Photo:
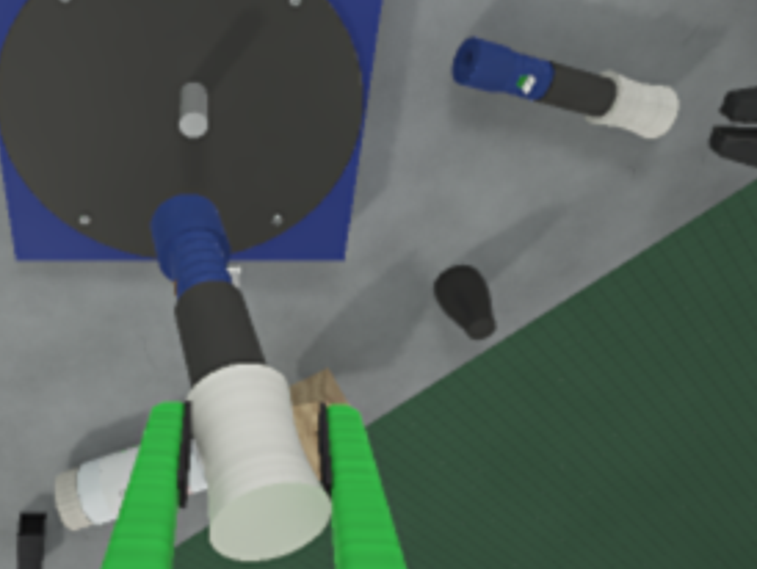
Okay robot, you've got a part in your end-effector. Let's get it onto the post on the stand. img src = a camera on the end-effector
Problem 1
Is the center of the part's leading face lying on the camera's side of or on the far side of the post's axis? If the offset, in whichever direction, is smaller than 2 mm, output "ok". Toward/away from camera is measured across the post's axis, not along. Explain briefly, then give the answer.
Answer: Leading end at (185, 222), post at (193, 124)
Gap along the axis ≈ 67.7 mm
Pushed straight on, it lands at (186, 106)
Its miss has a component of 18.5 px towards the camera
Scale that way ≈ 2.58 px/mm
Offset = 18.5 / 2.58 = 7.2 mm
Answer: camera's side
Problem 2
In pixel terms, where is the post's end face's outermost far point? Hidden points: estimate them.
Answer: (193, 137)
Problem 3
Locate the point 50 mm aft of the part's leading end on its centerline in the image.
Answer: (222, 352)
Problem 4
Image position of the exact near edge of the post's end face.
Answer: (193, 112)
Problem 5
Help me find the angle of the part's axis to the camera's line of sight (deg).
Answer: 37°
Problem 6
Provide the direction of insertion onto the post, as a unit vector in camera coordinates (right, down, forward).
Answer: [-0.04, -0.57, 0.82]
